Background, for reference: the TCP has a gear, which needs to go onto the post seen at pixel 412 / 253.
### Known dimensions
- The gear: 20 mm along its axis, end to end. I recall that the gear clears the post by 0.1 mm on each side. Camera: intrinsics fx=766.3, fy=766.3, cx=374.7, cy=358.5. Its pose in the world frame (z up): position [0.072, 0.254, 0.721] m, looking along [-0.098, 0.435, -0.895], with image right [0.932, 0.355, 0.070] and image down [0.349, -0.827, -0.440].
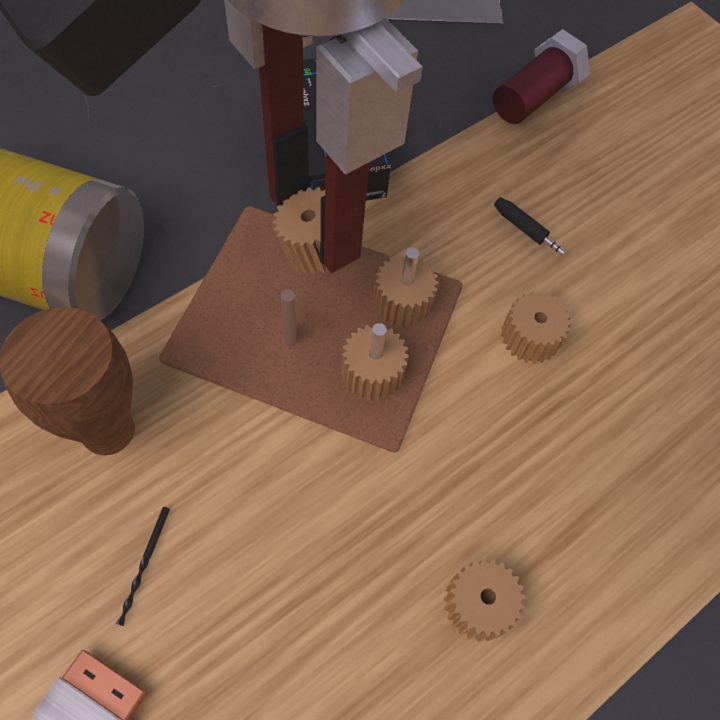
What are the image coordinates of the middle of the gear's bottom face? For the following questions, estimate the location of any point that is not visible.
[319, 245]
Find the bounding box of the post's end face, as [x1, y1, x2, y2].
[406, 247, 419, 258]
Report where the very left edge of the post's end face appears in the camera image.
[406, 252]
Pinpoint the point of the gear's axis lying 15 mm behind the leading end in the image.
[311, 223]
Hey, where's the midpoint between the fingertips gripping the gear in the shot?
[314, 227]
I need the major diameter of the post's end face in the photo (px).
13
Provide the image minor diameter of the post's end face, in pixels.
11
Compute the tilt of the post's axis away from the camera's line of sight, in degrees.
35
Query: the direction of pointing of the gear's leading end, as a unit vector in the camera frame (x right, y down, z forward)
[0.18, 0.48, 0.86]
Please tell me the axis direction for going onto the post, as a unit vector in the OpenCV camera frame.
[-0.07, 0.44, 0.90]
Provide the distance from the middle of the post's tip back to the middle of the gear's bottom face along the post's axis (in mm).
12
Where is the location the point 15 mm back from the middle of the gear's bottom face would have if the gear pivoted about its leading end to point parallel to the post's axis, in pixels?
[319, 224]
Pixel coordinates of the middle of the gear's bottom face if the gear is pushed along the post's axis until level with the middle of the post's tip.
[319, 259]
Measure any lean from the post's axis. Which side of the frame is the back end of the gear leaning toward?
Left
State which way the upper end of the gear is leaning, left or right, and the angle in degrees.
Left, 15 degrees
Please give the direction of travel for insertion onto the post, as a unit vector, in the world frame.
[0.00, 0.00, -1.00]
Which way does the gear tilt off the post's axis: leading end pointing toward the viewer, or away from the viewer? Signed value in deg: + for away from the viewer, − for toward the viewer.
-2
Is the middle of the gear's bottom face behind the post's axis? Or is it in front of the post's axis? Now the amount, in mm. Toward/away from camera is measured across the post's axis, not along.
9 mm in front
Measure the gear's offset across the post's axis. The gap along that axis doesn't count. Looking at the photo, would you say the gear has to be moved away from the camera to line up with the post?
Yes
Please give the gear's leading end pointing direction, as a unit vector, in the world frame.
[0.25, 0.04, -0.97]
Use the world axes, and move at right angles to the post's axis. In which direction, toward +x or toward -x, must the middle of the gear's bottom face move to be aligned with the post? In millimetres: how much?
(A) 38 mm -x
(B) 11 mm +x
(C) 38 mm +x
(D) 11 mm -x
C
